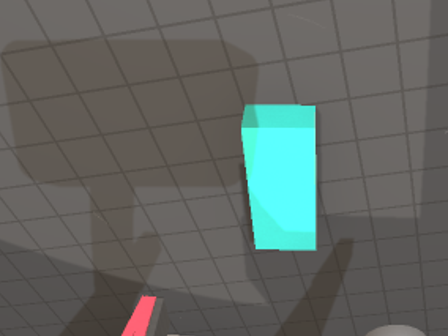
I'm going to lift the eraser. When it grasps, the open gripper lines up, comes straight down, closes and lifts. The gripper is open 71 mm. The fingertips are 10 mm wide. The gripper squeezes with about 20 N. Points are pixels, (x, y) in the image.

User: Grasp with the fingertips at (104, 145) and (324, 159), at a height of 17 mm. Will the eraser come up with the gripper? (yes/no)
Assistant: no
